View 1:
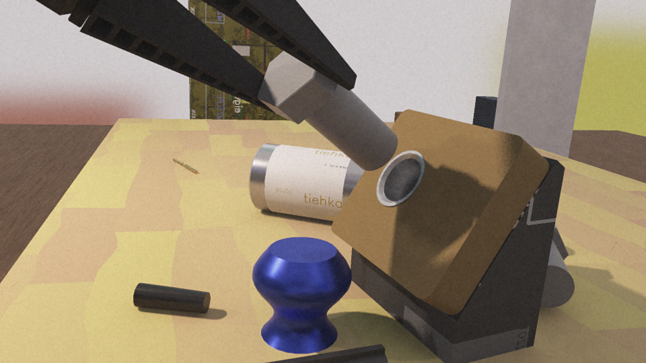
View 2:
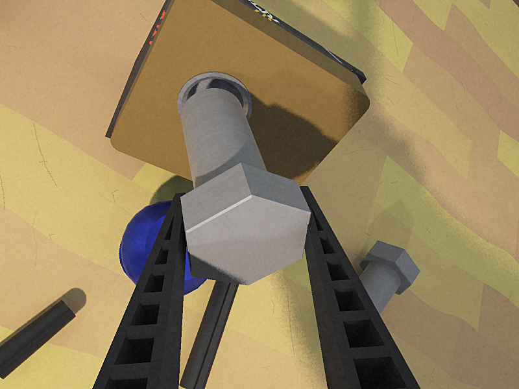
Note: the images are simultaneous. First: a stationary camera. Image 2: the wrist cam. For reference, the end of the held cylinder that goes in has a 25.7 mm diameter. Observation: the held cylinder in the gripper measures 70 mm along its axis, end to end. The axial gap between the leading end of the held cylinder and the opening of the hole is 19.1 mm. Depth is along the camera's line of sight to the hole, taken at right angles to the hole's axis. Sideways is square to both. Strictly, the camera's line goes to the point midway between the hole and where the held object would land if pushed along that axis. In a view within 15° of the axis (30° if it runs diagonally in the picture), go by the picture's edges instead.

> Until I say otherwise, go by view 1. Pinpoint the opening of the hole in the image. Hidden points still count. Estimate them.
(399, 177)
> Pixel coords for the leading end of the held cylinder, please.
(377, 149)
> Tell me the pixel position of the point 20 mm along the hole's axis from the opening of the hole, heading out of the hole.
(374, 160)
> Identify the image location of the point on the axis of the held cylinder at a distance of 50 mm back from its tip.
(317, 95)
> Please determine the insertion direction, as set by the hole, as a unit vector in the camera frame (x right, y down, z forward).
[0.74, 0.46, 0.49]
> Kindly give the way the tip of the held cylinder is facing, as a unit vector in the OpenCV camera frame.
[0.63, 0.47, 0.62]
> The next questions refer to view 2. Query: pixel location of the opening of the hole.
(215, 107)
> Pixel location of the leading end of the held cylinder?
(212, 116)
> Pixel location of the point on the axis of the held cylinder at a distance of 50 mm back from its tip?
(236, 199)
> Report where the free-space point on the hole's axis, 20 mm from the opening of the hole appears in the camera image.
(214, 132)
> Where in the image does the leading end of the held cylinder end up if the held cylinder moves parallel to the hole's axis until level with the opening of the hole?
(213, 93)
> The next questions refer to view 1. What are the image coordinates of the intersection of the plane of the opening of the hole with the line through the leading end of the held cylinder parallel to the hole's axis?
(401, 166)
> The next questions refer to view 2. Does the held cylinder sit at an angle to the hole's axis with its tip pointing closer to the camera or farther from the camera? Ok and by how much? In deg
0 degrees
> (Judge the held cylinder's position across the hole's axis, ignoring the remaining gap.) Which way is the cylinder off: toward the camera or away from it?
Toward the camera, 7.0 mm.
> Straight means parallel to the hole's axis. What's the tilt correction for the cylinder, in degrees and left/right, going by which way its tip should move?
10° right
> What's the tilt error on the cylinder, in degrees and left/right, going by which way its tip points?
10° left
